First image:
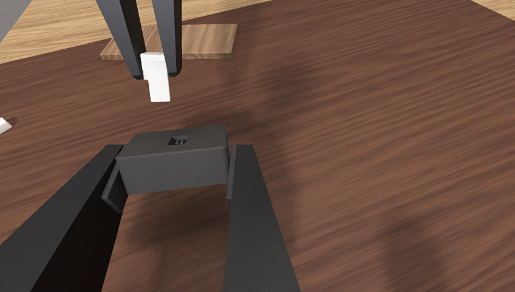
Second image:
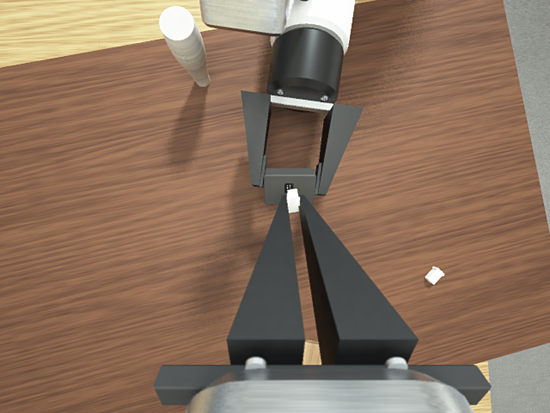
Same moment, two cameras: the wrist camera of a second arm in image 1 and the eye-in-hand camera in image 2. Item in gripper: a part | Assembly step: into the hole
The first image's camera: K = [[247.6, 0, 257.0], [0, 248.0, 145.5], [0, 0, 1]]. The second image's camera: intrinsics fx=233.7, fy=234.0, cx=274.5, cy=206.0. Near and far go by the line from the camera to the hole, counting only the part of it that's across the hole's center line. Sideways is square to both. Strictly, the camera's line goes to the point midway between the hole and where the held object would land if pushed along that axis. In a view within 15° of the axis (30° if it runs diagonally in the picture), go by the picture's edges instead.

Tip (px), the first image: (160, 99)
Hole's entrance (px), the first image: (178, 140)
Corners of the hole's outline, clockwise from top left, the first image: (171, 136), (188, 134), (185, 143), (166, 145)
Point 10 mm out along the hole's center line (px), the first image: (173, 116)
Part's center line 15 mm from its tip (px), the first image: (155, 55)
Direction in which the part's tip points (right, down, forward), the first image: [-0.04, 0.91, 0.41]
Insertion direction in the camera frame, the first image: [0.06, 0.91, 0.42]
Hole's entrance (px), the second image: (288, 188)
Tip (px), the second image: (293, 195)
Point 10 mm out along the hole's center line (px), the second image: (289, 194)
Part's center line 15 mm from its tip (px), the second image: (292, 204)
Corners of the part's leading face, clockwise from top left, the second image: (287, 190), (296, 188), (299, 199), (290, 201)
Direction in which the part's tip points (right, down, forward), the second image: [0.10, -0.48, 0.87]
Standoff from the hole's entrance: 18 mm
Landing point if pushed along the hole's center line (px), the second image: (291, 185)
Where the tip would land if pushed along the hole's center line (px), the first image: (170, 143)
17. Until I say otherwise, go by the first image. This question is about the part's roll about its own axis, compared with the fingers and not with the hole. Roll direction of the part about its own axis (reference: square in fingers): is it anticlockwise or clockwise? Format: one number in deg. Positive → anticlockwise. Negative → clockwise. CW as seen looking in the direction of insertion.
13
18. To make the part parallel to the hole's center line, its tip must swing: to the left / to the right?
Right
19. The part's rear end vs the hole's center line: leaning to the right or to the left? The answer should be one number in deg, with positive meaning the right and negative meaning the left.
6
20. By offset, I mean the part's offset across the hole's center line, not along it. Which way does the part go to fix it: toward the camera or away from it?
Away from the camera, 3 mm.
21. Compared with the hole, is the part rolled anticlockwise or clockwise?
Anticlockwise
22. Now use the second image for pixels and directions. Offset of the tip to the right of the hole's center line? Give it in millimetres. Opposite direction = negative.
3
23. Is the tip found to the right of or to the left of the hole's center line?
Right
